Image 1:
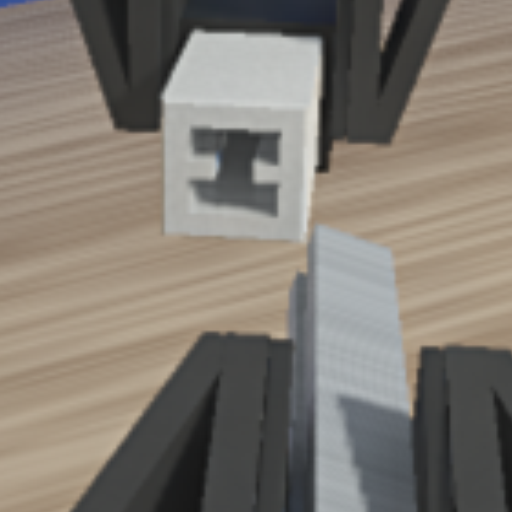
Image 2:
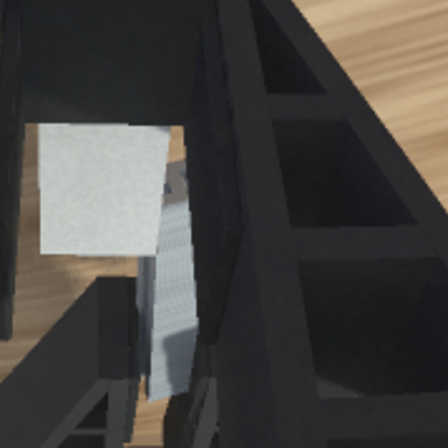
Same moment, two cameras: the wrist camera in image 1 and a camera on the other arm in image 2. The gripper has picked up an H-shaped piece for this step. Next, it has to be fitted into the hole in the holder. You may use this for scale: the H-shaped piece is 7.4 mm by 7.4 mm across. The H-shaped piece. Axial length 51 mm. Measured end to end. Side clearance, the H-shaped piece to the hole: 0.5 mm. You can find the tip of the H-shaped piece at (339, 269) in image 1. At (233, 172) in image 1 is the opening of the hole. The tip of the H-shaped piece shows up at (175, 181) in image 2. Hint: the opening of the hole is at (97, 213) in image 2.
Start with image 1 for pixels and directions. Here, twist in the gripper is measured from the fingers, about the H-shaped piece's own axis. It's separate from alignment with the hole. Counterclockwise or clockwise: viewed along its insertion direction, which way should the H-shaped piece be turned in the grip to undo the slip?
It should be turned counterclockwise in the grip.

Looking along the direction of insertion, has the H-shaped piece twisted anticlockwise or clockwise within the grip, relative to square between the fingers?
clockwise

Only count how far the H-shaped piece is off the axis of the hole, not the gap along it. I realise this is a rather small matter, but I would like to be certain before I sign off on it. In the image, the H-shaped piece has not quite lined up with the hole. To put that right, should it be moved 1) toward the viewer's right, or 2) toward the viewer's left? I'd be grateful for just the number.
2

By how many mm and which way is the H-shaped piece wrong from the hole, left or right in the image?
11 mm right

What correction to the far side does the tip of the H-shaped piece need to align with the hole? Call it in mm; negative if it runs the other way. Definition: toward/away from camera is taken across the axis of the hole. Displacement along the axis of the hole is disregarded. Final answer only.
-7

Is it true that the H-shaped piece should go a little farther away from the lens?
No

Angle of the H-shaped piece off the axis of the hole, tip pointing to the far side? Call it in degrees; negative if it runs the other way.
0

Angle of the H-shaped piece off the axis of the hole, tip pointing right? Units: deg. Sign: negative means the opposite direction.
-3

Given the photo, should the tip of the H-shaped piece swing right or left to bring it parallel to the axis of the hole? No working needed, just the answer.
Right

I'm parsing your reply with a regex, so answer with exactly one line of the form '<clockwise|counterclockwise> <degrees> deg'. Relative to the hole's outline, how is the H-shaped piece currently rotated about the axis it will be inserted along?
clockwise 18 deg

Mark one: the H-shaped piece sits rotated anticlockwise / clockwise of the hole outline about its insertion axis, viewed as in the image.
clockwise
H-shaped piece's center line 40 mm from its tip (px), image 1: (347, 505)
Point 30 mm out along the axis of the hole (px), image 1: (195, 309)
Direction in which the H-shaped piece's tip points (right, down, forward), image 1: [0.00, -0.46, 0.89]
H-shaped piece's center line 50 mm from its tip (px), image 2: (162, 374)
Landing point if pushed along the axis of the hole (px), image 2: (177, 167)
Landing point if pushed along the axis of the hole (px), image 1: (340, 257)
